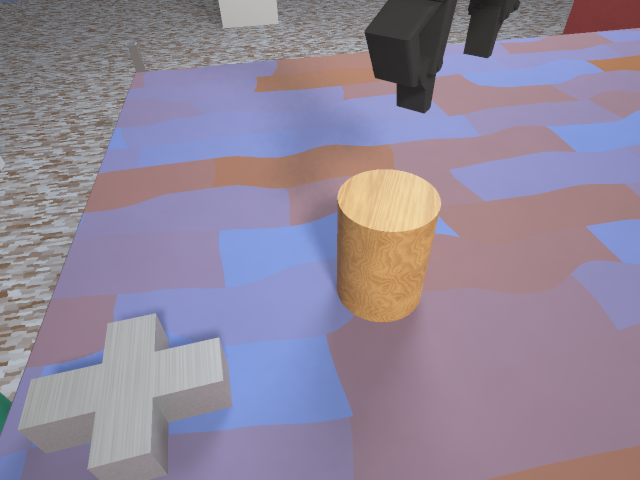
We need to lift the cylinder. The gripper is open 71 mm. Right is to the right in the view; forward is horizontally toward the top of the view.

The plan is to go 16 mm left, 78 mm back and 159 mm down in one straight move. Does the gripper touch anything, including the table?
Yes.
